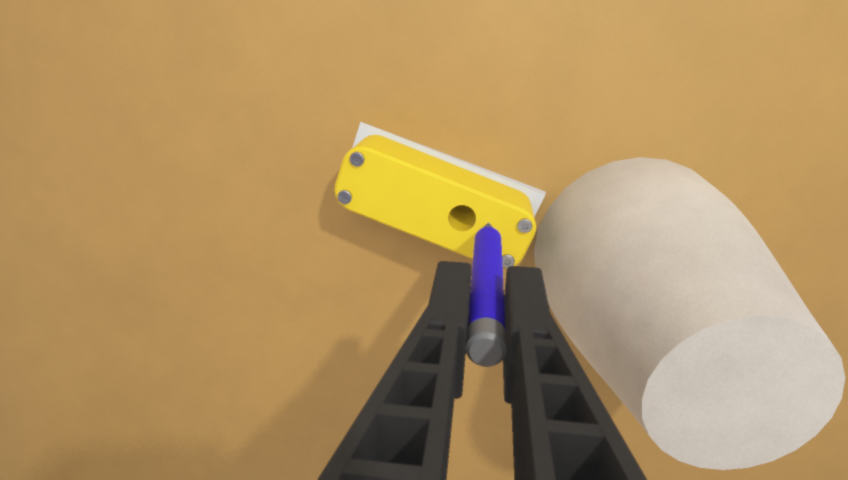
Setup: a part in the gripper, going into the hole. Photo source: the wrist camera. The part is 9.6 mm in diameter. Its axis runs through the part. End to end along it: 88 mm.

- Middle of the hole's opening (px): [462, 218]
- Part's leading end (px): [488, 223]
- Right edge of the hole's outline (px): [476, 219]
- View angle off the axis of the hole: 19.8 degrees
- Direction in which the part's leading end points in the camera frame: [0.12, -0.37, 0.92]
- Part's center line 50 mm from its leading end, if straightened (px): [487, 280]
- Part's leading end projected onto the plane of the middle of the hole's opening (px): [488, 220]
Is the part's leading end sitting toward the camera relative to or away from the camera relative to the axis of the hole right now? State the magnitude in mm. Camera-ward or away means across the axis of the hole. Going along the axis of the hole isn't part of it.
0 mm
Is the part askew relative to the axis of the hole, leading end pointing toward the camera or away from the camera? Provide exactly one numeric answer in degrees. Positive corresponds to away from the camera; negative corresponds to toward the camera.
0.0
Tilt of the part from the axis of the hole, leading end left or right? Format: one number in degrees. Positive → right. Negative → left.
0.0
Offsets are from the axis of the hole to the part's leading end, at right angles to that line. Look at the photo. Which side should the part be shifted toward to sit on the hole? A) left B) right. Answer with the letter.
A
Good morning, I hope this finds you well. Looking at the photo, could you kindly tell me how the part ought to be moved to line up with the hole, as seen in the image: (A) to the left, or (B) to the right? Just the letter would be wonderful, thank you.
A
